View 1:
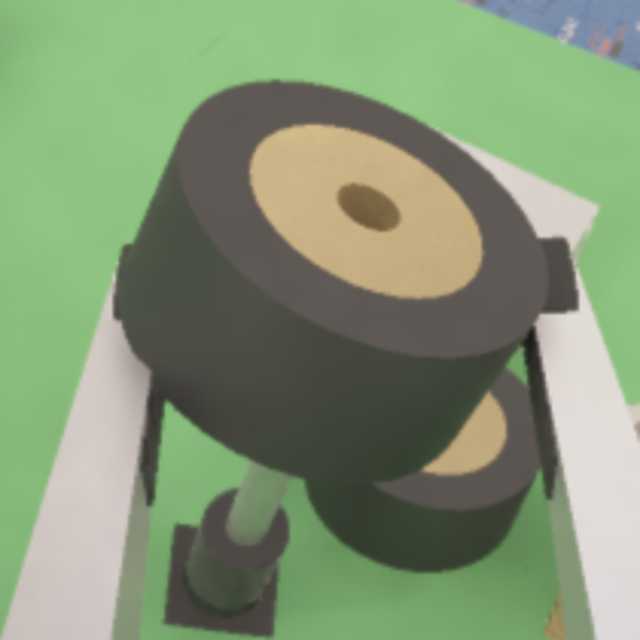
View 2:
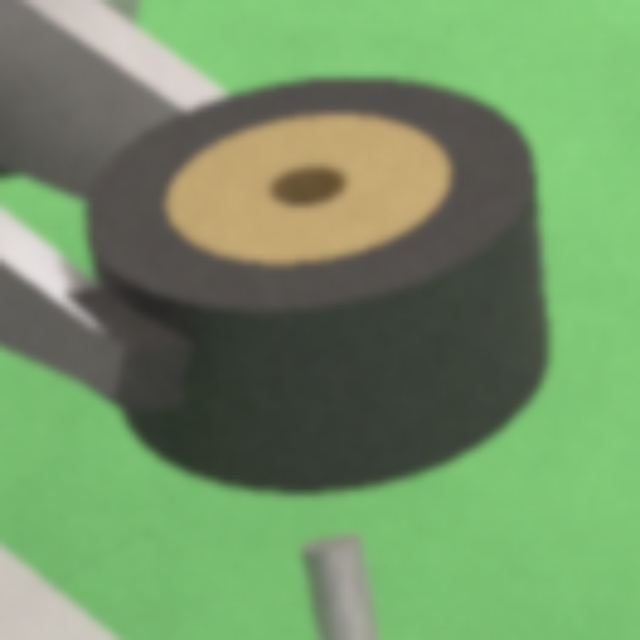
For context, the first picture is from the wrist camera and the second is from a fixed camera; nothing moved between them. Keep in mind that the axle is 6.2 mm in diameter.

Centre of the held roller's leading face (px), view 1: (295, 340)
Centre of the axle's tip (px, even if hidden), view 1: (294, 413)
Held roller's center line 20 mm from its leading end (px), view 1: (364, 214)
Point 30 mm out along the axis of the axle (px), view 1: (337, 309)
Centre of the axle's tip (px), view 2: (330, 543)
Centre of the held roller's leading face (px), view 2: (333, 371)
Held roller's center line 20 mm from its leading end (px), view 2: (309, 195)
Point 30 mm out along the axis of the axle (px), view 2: (276, 249)
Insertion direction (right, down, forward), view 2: [0.18, 0.95, 0.25]
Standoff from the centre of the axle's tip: 17.1 mm
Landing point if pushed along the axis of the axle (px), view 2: (363, 537)
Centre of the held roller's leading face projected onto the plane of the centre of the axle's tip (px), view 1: (274, 397)

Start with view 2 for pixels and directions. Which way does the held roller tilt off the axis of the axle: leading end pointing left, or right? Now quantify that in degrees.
Left, 2 deg

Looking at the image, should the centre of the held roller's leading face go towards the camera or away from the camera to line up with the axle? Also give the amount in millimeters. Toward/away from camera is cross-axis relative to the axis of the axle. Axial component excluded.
0.0 mm

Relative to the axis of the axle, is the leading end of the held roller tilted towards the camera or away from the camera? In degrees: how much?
Away, 24 deg

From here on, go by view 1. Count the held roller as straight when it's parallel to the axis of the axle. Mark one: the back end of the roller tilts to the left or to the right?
right
